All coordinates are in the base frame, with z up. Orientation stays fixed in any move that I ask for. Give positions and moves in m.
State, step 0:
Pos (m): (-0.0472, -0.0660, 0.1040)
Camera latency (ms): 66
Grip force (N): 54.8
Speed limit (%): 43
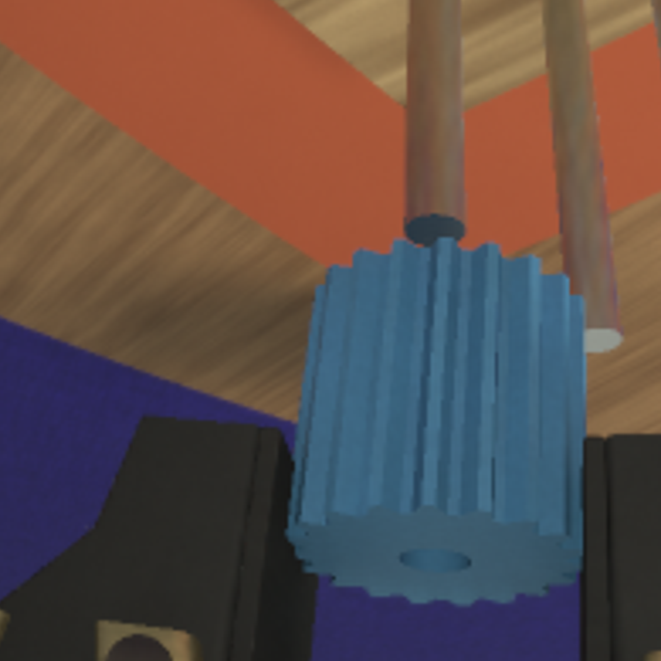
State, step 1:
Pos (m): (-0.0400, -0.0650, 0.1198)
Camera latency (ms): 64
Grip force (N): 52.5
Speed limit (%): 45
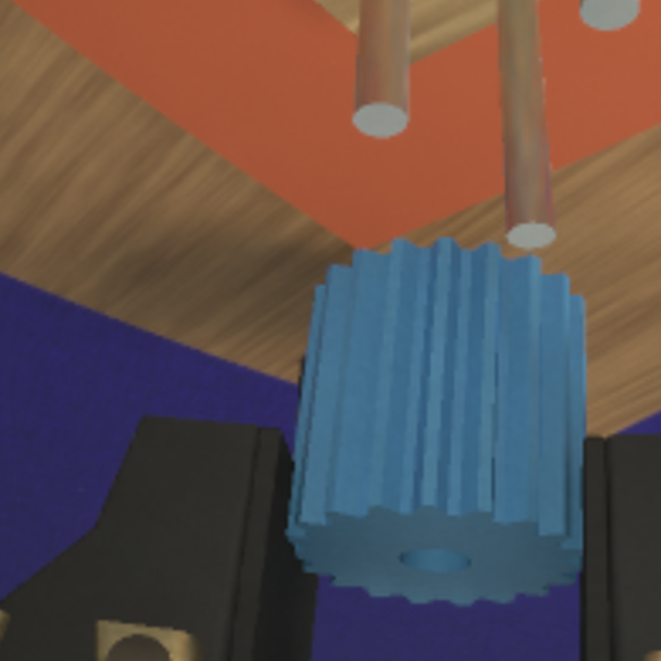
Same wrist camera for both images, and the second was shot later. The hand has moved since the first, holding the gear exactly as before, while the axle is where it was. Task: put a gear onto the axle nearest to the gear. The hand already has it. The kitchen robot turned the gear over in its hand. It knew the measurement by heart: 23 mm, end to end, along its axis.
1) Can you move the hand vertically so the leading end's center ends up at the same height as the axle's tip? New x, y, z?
(-0.0400, -0.0650, 0.1001)

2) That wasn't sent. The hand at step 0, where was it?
(-0.0472, -0.0660, 0.1040)
